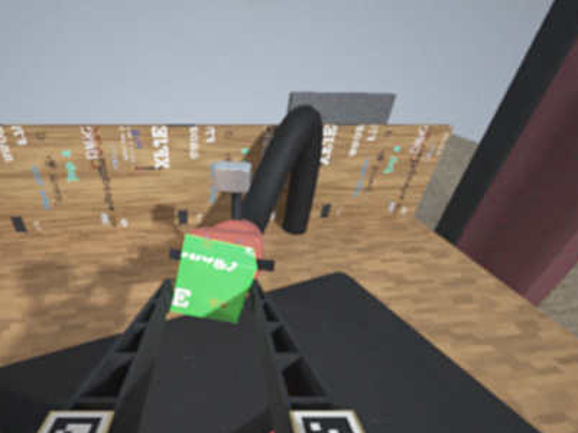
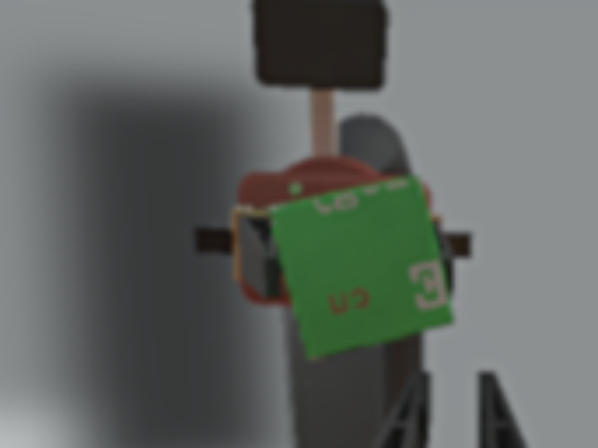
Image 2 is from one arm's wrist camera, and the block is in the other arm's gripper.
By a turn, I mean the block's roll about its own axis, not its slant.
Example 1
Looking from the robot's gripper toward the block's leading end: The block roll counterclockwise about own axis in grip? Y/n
No
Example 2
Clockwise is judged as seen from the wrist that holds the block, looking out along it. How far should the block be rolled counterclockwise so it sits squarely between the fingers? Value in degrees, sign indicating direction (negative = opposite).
14
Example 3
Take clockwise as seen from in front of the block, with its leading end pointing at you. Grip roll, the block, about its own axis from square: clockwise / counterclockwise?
Counterclockwise
